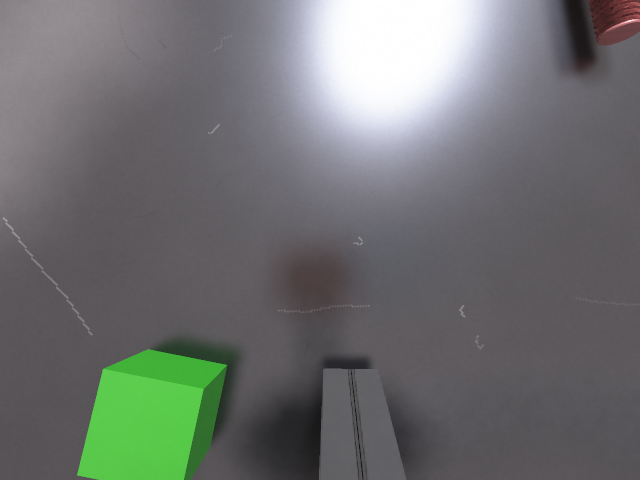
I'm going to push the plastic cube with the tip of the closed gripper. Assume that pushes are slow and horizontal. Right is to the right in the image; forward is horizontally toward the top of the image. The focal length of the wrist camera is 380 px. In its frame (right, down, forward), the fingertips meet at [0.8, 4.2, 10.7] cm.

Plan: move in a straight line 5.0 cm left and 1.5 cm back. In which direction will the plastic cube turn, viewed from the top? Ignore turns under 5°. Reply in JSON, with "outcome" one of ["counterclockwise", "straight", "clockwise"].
{"outcome": "clockwise"}

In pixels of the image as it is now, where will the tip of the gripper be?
[169, 447]

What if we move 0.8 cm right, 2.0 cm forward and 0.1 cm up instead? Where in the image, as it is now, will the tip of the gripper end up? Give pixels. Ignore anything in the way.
[377, 317]
